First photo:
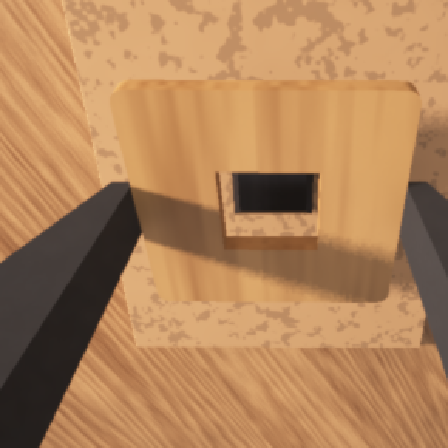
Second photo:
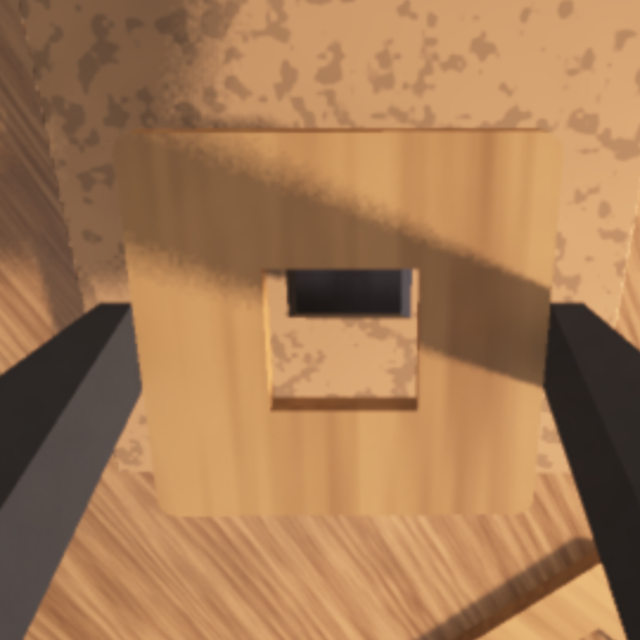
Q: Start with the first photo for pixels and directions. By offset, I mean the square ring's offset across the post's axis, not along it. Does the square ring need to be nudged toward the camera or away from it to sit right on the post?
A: Away from it
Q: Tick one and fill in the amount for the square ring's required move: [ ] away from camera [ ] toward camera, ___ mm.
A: Away from camera, 3.2 mm
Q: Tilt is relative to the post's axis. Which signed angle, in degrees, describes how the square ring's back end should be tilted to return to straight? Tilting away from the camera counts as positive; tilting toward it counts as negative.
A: -8°
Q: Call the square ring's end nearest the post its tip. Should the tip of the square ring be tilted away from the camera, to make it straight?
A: Yes
